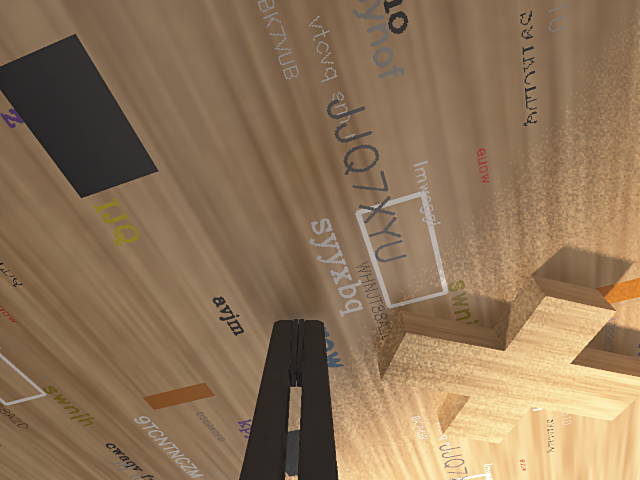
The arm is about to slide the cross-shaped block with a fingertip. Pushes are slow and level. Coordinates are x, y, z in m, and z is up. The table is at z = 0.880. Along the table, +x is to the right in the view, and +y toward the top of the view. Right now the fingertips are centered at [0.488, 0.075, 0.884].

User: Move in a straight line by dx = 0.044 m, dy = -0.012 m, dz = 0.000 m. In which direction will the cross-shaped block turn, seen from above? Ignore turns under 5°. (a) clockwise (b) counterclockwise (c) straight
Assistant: c

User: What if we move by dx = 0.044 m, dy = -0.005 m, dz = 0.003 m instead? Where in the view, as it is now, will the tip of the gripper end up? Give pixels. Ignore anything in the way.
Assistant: [419, 341]

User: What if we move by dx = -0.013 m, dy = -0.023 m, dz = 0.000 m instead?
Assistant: [267, 368]

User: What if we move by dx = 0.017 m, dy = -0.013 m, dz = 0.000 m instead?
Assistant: [345, 351]
